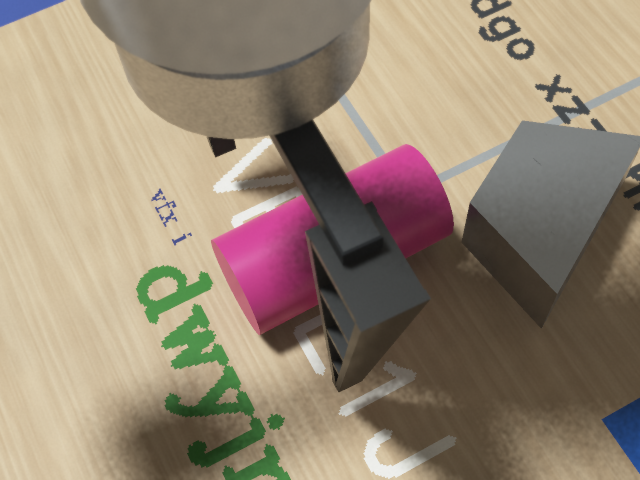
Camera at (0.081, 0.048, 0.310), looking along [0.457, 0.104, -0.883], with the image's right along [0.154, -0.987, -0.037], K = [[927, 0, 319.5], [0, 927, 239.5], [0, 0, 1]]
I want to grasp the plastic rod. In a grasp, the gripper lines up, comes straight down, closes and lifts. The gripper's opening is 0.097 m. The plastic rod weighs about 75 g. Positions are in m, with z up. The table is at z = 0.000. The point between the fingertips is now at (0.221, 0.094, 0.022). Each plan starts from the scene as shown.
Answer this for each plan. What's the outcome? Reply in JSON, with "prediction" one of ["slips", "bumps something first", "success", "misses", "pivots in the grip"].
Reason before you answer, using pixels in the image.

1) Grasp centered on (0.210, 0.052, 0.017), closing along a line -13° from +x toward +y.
Open fingertips: (344, 437) and (441, 193)
Their height above the table: 0.017 m
Way in: clear.
The fingers overlap it by 0.020 m from their tips.
They meet a corner or a slope.
That's too steep for friction to hold.
Answer: {"prediction": "slips"}

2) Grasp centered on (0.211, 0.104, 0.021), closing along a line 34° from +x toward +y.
Open fingertips: (197, 174) and (308, 402)
Their height above the table: 0.021 m
Way in: clear.
The fingers overlap it by 0.016 m from their tips.
Width at the pads: 0.036 m
Once gripped, the pads press on it about 5° from head-on.
Weight: about 75 g
Center of mass: (332, 237), 0.034 m horizontally from the middle of where it's gripped
The pads can hold that.
Answer: {"prediction": "success"}
